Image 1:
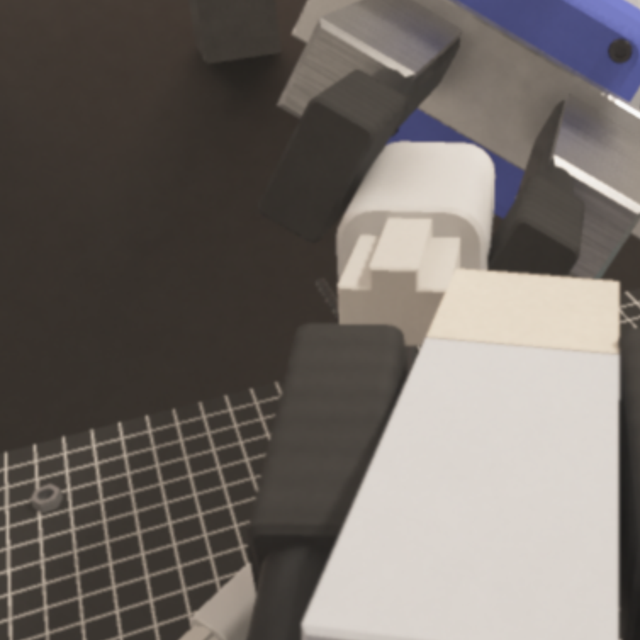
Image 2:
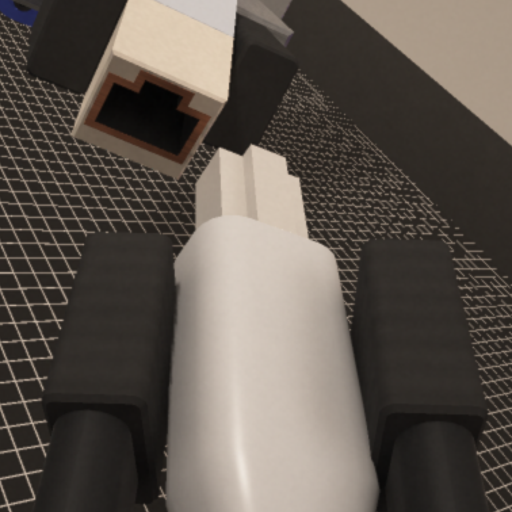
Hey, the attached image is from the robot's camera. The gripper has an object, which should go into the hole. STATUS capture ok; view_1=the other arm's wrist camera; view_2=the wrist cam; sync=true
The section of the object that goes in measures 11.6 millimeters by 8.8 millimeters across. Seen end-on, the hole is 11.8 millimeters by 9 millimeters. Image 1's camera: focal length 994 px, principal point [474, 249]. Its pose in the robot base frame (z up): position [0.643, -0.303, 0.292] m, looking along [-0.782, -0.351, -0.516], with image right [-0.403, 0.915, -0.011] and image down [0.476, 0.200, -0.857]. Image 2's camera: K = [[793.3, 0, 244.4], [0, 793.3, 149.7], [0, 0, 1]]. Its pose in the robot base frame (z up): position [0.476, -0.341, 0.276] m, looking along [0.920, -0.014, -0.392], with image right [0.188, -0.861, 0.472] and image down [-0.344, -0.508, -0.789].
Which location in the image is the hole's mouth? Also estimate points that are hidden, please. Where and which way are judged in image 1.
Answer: [532, 344]

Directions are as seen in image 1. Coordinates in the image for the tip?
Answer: [394, 317]

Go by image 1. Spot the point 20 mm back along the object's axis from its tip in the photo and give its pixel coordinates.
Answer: [415, 246]

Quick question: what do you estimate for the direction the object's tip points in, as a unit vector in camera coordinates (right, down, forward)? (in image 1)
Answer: [-0.05, 0.37, -0.93]

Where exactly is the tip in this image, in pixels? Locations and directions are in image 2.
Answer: [247, 179]

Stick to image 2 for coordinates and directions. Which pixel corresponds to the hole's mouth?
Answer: [147, 120]

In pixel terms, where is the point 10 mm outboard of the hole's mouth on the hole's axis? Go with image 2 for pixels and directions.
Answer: [135, 169]

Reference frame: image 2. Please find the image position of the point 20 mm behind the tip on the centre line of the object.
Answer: [257, 298]

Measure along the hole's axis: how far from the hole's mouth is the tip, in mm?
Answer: 3.4 mm

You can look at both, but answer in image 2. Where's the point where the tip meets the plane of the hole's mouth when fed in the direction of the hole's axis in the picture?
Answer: [248, 163]

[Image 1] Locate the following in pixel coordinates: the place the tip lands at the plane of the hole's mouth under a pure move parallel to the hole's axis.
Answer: [387, 331]

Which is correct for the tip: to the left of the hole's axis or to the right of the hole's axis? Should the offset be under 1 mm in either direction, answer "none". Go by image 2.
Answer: Right

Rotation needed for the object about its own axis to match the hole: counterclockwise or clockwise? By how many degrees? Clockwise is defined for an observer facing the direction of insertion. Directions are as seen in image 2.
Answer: 1 degree counterclockwise

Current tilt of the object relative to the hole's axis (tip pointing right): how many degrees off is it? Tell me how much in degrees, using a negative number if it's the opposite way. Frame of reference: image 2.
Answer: -5

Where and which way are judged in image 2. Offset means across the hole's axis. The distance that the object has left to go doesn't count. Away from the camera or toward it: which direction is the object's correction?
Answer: Toward the camera.

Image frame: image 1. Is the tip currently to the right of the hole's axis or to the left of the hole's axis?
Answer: Left

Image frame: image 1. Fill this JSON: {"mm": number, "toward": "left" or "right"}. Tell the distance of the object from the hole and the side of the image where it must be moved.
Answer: {"mm": 14.0, "toward": "right"}
